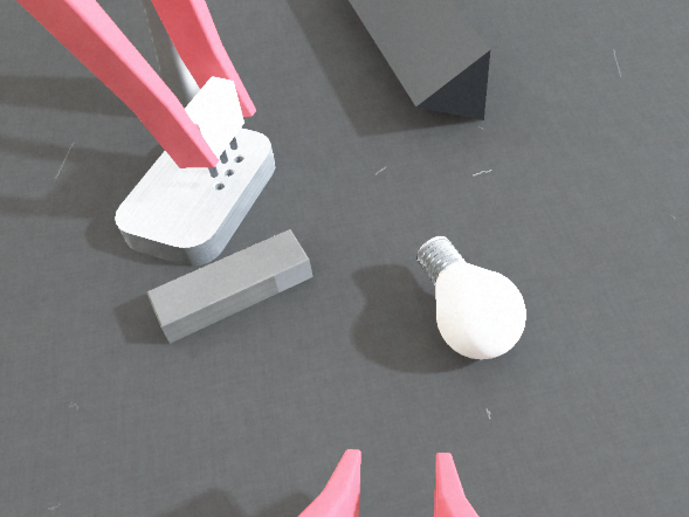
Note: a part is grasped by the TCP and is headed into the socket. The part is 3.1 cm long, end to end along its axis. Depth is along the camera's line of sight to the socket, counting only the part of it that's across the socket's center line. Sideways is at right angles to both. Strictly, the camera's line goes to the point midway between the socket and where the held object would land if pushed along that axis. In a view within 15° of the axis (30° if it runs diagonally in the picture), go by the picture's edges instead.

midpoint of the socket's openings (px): [228, 171]
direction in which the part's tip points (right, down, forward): [0.02, 0.63, 0.77]
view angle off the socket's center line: 46.3°
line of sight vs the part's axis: 47.2°
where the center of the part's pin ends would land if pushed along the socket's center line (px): [228, 172]
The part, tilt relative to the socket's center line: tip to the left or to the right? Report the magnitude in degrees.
0.0°
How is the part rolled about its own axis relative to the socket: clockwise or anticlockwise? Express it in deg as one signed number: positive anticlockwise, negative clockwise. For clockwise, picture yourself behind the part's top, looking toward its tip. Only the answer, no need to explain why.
0.0
